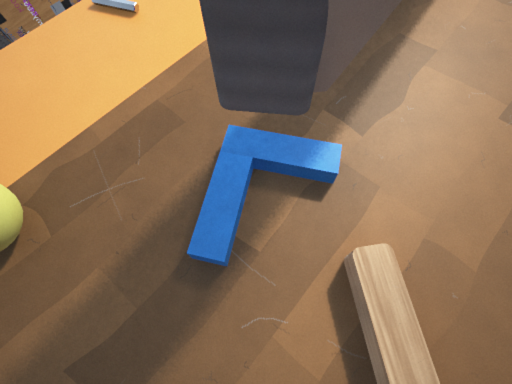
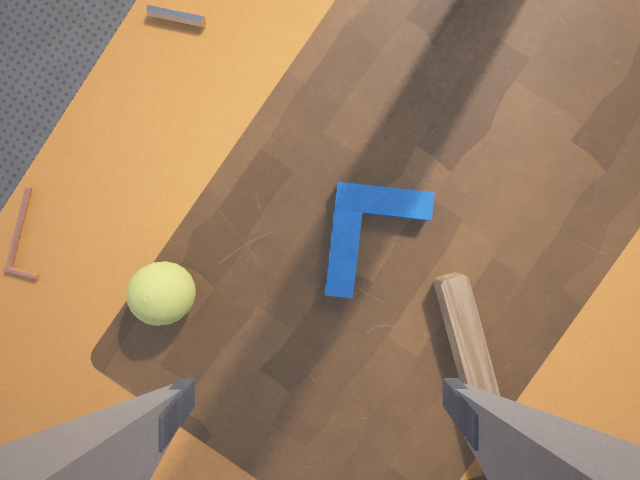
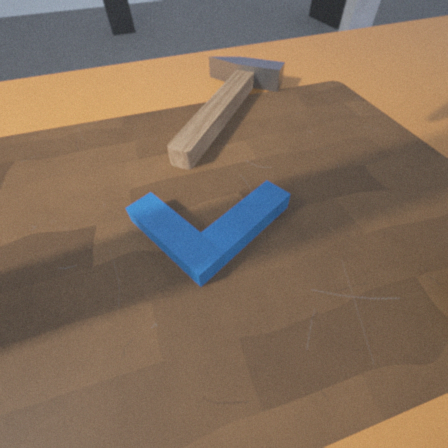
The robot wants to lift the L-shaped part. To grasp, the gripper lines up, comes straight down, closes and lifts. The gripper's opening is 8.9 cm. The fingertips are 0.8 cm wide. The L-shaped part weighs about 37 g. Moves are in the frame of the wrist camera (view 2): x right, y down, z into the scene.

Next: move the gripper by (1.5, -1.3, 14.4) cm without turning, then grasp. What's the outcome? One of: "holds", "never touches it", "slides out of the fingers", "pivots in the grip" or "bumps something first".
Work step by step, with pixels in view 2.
Open fingertips: (281, 294) and (396, 294)
Their height above the table: 0.8 cm
Way in: clear.
The fingers overlap it by 0.6 cm from their tips.
Width at the pads: 2.1 cm
Once gripped, the pads press on it head-on.
Weight: about 37 g
Center of mass: (364, 226), 5.6 cm horizontally from the middle of where it's gripped
The pads can hold that.
Answer: holds
